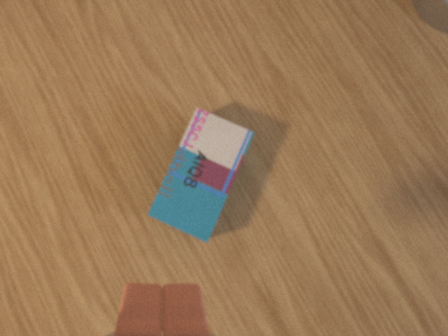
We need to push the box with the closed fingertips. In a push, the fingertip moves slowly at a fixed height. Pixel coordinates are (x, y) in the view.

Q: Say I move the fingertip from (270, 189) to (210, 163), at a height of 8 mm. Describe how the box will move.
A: It slides, and turns counterclockwise by about 20° (seen from above).
